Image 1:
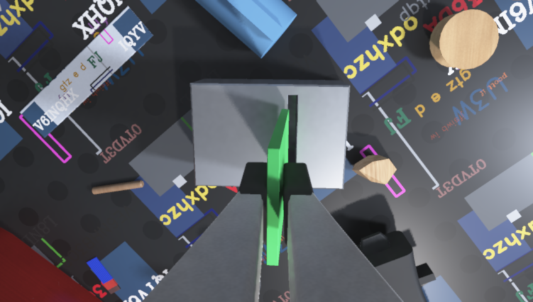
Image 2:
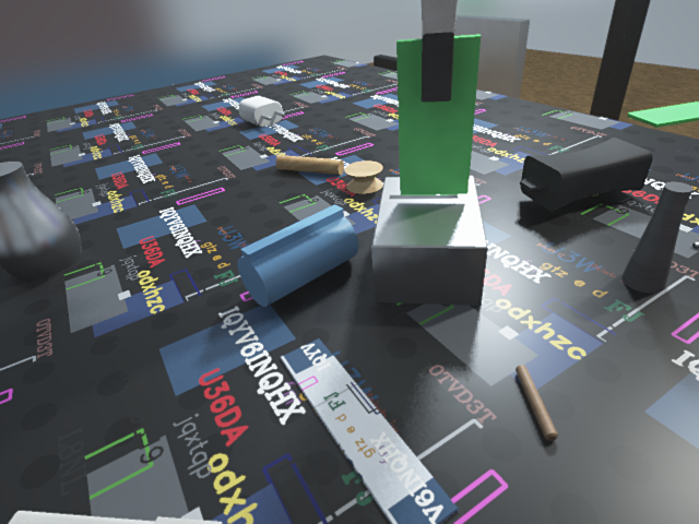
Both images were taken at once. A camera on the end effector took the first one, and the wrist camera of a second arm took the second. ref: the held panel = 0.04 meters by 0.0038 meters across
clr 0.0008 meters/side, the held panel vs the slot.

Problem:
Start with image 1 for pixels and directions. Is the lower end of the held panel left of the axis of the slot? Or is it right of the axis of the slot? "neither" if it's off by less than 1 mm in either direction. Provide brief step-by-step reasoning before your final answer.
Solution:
Tip at x=284, y=145, slot at x=292, y=132
Gap along the axis ≈ 4.4 mm
Pushed straight in, it lands at x=284, y=143
Its miss has a component of 7.3 px left
Scale that way ≈ 1.81 px/mm
Offset = 7.3 / 1.81 = 4.0 mm
=> Left
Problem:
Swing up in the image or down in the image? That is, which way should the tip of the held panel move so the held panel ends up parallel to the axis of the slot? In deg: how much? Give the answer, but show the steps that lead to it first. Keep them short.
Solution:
Tip at x=284, y=145
50 mm back along its center line: x=279, y=174
If it were straight, that would be at x=284, y=175
The difference has a component of 0.4 px up in the image
At about 2.31 px/mm, that's 0.4 / 2.31 = 0.2 mm
Its tail end leans asin(0.2 / 50) = 0° that way
=> 0 deg
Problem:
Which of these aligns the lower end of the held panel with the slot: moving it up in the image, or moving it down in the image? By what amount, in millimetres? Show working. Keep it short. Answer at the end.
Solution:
Tip at x=284, y=145, slot at x=292, y=132
Gap along the axis ≈ 4.4 mm
Pushed straight in, it lands at x=284, y=143
Its miss has a component of 10.7 px down in the image
Scale that way ≈ 1.76 px/mm
Offset = 10.7 / 1.76 = 6.1 mm
=> Up, 6.1 mm
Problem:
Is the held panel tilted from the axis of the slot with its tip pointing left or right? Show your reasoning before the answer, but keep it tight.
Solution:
Tip at x=284, y=145
50 mm back along its center line: x=279, y=174
If it were straight, that would be at x=284, y=175
The difference has a component of 5.0 px left
At about 2.43 px/mm, that's 5.0 / 2.43 = 2.1 mm
Its tail end leans asin(2.1 / 50) = 2° that way, so its tip points right
=> Right
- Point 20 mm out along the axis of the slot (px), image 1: x=292, y=141
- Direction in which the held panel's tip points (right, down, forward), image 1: [0.08, -0.25, 0.97]
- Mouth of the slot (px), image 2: x=423, y=196
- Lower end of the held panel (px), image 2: x=433, y=193
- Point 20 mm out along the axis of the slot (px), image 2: x=423, y=166
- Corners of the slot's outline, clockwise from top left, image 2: x=389, y=195, x=457, y=194, x=458, y=198, x=389, y=199
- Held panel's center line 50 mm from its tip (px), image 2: x=435, y=109
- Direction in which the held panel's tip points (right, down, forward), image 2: [0.09, 0.79, 0.60]
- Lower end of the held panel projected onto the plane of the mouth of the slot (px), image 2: x=433, y=199
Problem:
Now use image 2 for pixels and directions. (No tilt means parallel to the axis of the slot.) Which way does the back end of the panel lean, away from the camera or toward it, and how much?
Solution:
Toward the camera, 2 degrees.
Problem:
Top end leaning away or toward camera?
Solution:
toward
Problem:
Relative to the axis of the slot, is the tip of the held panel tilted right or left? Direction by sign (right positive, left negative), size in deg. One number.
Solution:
0
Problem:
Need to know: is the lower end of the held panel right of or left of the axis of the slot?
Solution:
Right
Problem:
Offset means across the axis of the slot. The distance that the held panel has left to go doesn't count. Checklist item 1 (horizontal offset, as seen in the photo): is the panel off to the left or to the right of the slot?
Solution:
Right
